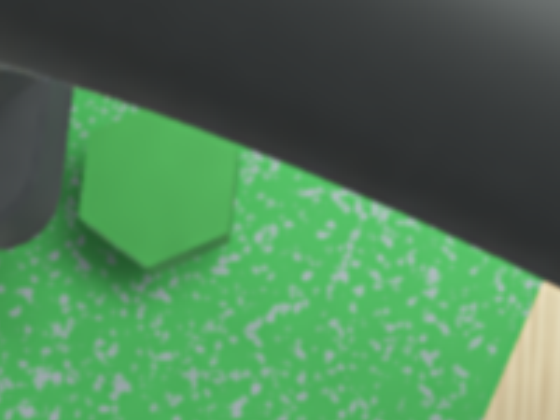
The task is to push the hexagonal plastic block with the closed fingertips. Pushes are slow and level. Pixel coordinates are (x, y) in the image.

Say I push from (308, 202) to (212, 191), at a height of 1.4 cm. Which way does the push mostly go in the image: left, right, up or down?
left

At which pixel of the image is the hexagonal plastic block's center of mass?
(161, 188)

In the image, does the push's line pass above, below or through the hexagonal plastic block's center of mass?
Through it

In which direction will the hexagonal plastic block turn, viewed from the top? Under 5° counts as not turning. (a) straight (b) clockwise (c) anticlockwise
a
